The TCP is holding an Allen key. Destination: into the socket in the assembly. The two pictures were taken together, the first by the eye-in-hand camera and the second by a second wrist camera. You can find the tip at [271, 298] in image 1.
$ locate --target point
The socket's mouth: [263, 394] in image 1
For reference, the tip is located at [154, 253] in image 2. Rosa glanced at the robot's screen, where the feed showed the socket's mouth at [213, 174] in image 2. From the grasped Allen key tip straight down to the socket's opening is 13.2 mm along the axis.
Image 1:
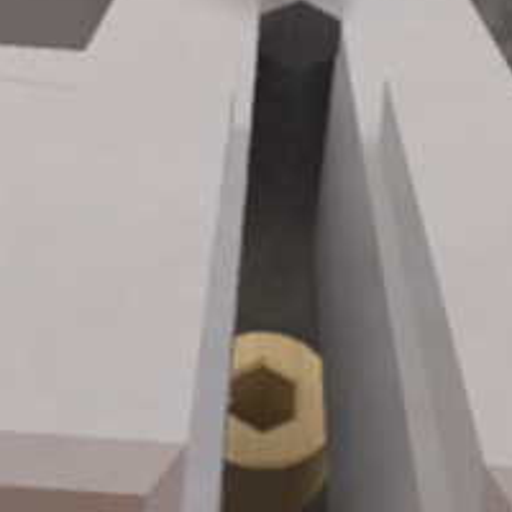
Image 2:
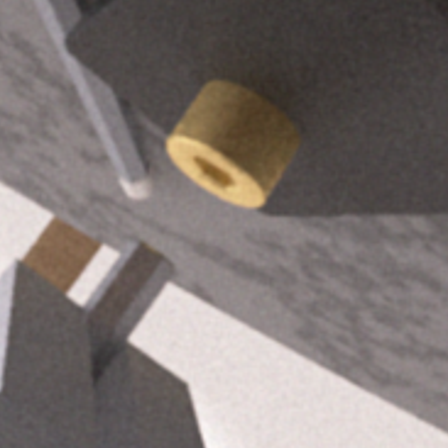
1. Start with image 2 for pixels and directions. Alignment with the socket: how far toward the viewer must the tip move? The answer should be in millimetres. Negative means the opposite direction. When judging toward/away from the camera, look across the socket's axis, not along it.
+2
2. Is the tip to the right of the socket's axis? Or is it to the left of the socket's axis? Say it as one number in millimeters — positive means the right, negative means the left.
-1
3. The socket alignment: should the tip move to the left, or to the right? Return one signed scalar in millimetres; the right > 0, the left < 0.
+1
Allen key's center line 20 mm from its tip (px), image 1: [285, 156]
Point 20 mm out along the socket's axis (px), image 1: [275, 269]
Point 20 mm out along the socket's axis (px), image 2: [129, 296]
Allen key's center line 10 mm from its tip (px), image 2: [111, 314]
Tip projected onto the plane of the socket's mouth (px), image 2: [207, 175]
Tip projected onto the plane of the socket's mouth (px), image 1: [263, 378]
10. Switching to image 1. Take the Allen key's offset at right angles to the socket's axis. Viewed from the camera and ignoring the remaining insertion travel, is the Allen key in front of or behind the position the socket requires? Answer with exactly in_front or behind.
behind
